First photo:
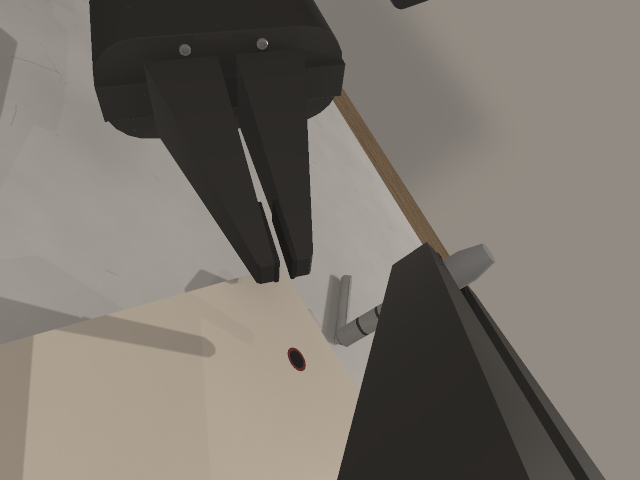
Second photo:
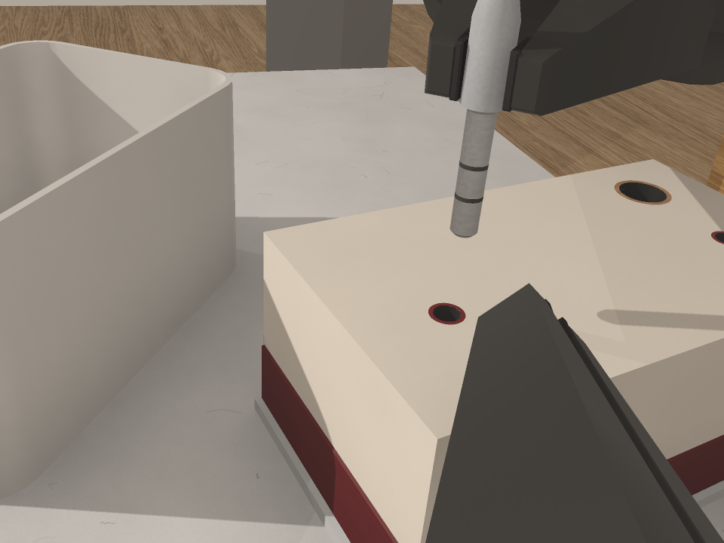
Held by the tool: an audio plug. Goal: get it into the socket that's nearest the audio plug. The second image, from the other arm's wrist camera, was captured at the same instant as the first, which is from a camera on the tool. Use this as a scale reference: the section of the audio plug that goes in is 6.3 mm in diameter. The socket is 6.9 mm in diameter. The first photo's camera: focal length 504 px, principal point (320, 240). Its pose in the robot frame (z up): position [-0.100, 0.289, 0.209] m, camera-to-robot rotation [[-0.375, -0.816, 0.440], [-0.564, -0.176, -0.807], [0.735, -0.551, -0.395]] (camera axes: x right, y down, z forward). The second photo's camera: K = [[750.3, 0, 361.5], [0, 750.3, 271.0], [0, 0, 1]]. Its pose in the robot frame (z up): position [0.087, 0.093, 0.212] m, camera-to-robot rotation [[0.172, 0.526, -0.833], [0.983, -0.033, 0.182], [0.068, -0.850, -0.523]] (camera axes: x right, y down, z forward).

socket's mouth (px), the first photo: (296, 359)
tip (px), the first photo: (340, 339)
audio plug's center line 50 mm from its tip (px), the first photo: (474, 261)
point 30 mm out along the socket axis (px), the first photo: (363, 316)
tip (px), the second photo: (463, 233)
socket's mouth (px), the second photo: (446, 313)
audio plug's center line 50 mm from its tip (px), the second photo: (498, 6)
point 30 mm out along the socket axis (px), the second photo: (464, 200)
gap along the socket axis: 0.0202 m
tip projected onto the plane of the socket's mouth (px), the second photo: (451, 306)
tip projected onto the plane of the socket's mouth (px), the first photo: (296, 367)

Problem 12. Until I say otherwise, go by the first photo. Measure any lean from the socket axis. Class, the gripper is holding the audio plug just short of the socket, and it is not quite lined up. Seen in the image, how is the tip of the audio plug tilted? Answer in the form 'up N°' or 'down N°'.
up 1.7°

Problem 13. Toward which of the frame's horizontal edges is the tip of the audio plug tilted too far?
Toward the top edge

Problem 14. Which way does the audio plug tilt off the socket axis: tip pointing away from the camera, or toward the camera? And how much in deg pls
away, 1.1°

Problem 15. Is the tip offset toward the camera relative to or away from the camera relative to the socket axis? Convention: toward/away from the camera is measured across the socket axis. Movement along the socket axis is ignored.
toward

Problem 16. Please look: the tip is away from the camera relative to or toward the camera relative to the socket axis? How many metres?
toward, 0.0028 m

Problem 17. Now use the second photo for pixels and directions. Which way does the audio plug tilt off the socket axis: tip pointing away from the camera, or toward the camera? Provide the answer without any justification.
toward

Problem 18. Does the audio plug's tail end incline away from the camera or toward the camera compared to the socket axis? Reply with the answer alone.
away
